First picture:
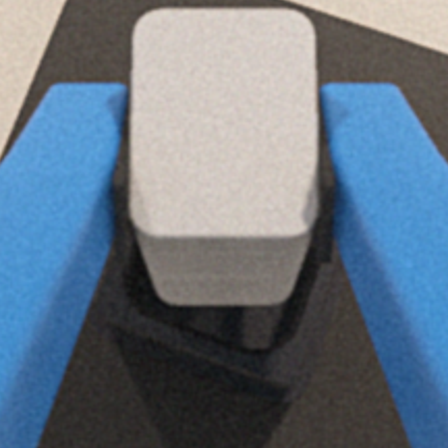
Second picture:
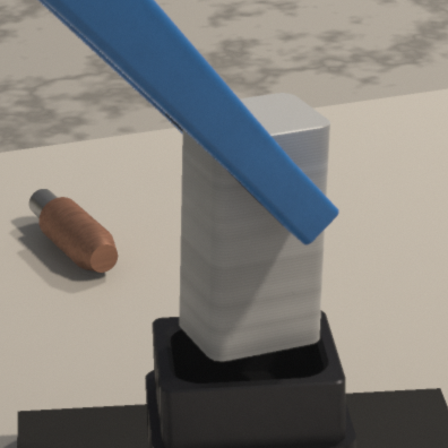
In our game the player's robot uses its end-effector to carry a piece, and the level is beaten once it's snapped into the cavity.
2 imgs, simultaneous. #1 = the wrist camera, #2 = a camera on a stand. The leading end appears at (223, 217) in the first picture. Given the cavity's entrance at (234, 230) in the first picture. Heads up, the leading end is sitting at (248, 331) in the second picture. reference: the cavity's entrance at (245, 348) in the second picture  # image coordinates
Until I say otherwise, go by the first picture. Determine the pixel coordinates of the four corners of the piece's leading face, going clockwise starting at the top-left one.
(157, 133), (290, 133), (293, 304), (154, 304)
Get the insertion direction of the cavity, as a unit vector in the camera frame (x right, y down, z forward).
[0.02, 0.24, 0.97]
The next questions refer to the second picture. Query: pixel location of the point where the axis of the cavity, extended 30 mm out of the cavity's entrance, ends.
(242, 214)
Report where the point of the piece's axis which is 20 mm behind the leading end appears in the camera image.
(251, 243)
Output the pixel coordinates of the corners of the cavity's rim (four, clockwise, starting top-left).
(168, 323), (310, 315), (327, 374), (176, 382)
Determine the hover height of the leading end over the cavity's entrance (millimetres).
2.8
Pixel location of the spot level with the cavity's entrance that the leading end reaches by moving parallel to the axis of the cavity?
(248, 343)
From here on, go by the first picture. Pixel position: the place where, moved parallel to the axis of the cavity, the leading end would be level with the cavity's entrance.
(224, 220)
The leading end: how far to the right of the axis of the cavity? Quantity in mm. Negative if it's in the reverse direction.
-1.5
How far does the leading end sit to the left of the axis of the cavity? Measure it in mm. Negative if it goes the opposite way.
1.5
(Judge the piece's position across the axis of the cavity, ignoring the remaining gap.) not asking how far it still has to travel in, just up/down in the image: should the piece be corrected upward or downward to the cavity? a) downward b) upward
a
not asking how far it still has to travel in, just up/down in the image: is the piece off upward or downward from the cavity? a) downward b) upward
b
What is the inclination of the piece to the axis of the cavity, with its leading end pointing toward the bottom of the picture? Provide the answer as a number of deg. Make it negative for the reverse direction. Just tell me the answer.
2.7
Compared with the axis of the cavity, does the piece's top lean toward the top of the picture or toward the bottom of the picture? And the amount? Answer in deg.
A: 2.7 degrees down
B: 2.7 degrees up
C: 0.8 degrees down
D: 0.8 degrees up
B
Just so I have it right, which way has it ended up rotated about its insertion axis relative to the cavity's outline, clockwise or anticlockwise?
Anticlockwise
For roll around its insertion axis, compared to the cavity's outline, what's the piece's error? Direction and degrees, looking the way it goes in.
Counterclockwise 20.0°
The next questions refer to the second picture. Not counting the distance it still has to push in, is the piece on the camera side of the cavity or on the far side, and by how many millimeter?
On the far side, 2.0 mm.
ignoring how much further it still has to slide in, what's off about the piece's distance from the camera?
it's too far
